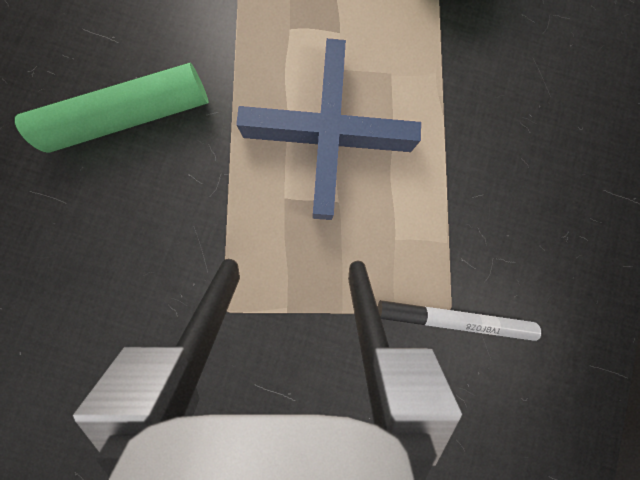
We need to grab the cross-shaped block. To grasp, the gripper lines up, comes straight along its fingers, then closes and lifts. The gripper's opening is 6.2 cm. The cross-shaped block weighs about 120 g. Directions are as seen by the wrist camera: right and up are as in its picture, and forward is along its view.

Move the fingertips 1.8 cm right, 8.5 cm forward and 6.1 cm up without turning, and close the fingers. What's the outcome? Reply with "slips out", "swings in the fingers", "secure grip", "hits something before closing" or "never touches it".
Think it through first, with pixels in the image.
Open fingertips: [289, 190] and [358, 192]
Their height above the table: 1.6 cm
Way in: clear.
The fingers overlap it by 1.5 cm from their tips.
Width at the pads: 1.8 cm
Once gripped, the pads press on it head-on.
Weight: about 120 g
Center of mass: [329, 130]
The pads can hold that.
Answer: secure grip
